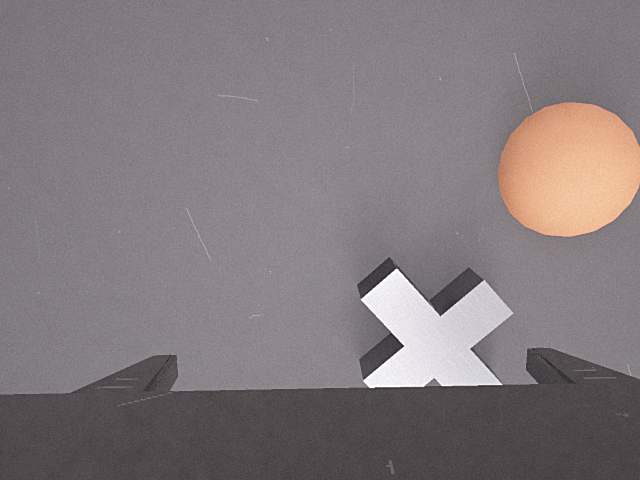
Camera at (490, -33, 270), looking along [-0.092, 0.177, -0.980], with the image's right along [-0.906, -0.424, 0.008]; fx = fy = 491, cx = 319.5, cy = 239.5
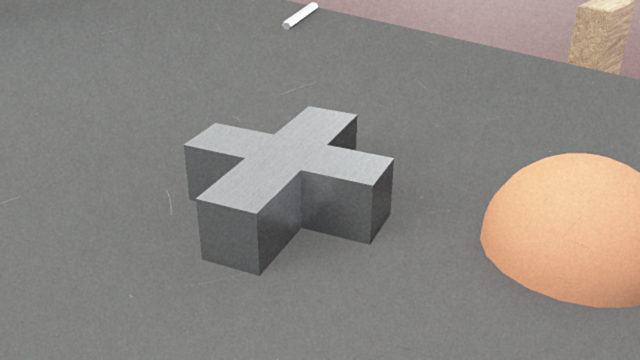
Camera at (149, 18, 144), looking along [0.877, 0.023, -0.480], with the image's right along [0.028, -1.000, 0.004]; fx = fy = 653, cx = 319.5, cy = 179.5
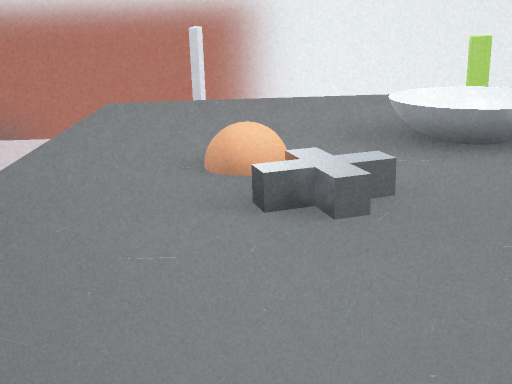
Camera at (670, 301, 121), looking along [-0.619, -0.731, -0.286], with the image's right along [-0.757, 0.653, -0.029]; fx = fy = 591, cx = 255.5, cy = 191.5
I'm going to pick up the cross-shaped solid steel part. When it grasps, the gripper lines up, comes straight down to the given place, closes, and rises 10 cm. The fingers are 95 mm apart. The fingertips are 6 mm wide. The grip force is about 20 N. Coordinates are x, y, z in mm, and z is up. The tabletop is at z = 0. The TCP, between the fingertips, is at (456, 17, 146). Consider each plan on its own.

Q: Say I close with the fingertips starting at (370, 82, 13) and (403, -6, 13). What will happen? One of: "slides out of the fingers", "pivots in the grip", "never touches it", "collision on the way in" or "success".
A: success

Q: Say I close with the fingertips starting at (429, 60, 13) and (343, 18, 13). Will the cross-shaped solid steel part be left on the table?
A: No

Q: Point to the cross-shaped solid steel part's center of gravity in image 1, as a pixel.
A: (431, 337)

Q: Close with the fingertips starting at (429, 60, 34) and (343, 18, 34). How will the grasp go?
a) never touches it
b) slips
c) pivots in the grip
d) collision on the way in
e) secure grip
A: a

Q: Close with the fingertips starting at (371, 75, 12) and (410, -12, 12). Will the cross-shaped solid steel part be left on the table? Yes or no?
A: No

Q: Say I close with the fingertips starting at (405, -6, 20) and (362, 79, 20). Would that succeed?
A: Yes

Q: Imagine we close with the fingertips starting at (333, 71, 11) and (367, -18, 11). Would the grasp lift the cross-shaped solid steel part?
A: No

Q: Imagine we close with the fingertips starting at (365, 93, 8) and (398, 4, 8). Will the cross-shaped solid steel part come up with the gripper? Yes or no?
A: Yes

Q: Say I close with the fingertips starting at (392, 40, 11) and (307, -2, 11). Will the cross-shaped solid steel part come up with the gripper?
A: No.

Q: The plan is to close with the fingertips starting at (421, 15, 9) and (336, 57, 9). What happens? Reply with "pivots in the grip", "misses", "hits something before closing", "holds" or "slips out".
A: hits something before closing
